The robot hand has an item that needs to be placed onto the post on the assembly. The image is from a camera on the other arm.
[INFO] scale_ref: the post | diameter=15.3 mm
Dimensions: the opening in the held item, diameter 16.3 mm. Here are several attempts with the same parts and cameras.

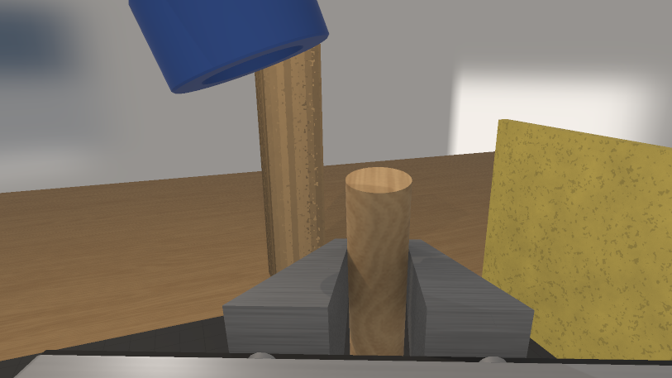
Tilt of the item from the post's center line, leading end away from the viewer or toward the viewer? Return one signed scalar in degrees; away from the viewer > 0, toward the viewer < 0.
-11
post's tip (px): [378, 179]
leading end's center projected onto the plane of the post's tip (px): [272, 228]
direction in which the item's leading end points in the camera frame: [0.34, 0.89, 0.29]

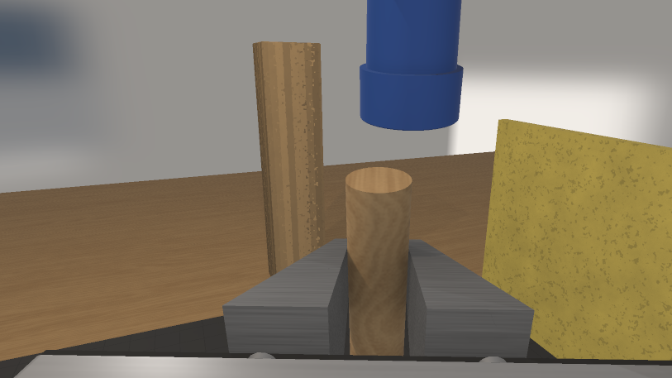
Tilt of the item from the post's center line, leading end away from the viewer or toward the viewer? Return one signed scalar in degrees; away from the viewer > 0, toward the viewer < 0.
0
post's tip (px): [378, 179]
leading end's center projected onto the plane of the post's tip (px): [407, 154]
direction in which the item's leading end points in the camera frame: [0.00, 0.89, 0.45]

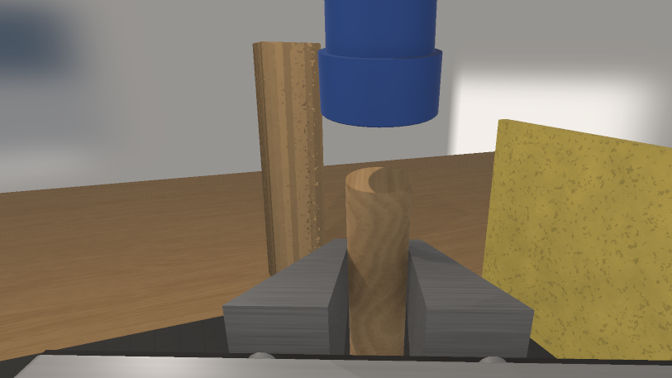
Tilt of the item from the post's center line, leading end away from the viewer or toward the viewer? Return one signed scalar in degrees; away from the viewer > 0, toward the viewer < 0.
0
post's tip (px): [378, 179]
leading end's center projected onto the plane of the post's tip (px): [378, 179]
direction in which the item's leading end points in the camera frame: [0.00, 0.89, 0.45]

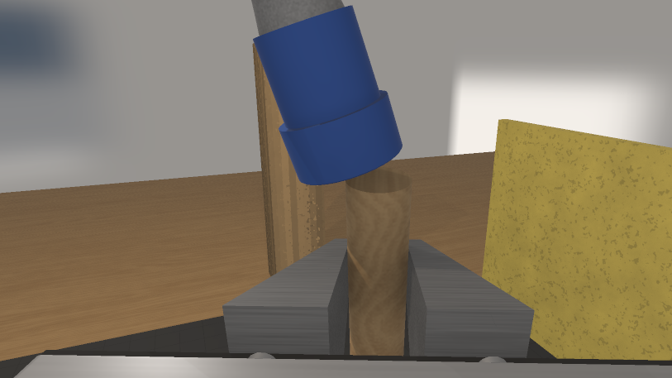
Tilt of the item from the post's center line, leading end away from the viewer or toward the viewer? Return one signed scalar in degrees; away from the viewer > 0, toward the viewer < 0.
-3
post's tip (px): [378, 179]
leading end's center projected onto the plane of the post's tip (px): [350, 176]
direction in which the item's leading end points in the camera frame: [0.30, 0.87, 0.39]

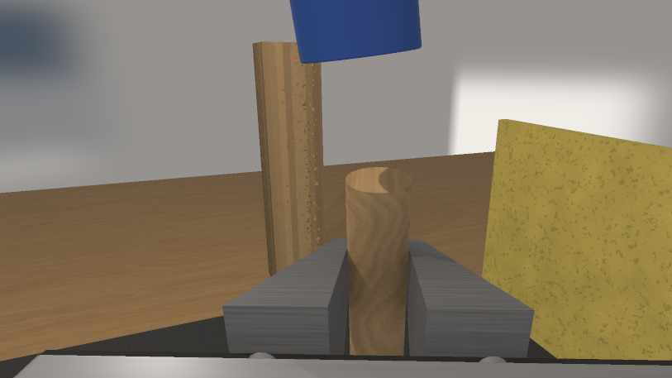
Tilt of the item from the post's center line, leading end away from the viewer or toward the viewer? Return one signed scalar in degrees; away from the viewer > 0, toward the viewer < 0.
-5
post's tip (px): [378, 179]
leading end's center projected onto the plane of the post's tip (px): [362, 176]
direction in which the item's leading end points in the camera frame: [0.12, 0.92, 0.36]
